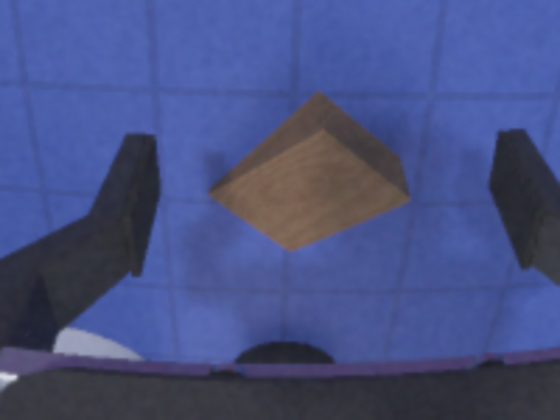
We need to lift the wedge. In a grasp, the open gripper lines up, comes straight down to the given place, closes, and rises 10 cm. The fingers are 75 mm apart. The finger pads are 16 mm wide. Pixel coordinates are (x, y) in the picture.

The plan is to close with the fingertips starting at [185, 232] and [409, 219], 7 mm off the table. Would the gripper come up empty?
Yes.
